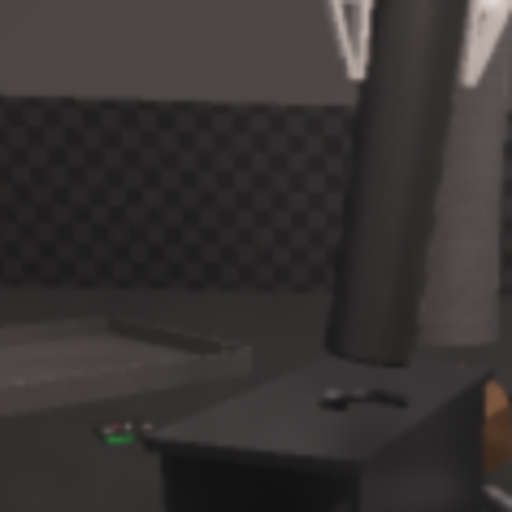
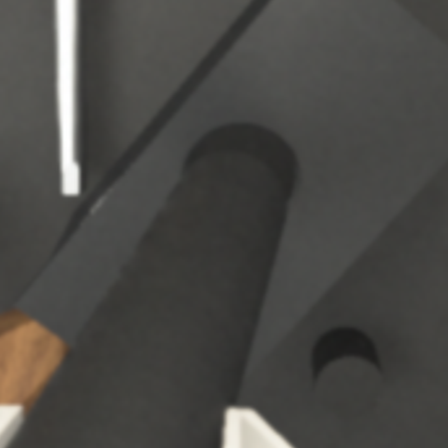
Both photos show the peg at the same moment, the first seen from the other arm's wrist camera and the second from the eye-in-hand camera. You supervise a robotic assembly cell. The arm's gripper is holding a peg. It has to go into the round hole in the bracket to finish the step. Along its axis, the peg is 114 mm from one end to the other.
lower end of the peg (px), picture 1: (368, 358)
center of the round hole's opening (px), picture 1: (362, 400)
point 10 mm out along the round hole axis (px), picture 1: (362, 366)
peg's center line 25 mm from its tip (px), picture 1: (381, 269)
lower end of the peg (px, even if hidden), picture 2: (231, 202)
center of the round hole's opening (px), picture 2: (241, 180)
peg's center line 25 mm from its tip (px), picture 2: (209, 253)
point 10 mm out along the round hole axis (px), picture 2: (240, 197)
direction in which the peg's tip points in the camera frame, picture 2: [0.14, -0.20, 0.97]
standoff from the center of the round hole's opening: 12 mm
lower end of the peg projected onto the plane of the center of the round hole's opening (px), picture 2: (233, 182)
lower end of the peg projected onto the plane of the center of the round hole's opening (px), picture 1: (368, 399)
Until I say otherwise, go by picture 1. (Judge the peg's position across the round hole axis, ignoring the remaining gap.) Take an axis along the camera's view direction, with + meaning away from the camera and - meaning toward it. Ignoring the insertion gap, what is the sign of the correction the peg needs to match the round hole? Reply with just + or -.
-
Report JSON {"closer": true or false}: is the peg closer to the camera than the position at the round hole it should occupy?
{"closer": false}
